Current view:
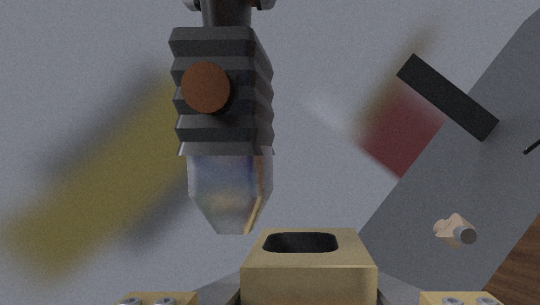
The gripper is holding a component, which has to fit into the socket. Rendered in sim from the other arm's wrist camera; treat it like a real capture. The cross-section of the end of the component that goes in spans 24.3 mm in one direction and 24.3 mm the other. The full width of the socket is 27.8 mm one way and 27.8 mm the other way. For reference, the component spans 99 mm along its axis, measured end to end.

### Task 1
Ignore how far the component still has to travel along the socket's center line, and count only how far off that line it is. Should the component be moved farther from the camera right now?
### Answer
Yes
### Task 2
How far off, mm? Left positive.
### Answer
23.9 mm
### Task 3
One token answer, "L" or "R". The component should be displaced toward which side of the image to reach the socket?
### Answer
R
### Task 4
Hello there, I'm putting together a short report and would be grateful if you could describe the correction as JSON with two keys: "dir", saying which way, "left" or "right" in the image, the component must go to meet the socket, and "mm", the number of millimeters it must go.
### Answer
{"dir": "right", "mm": 23.9}
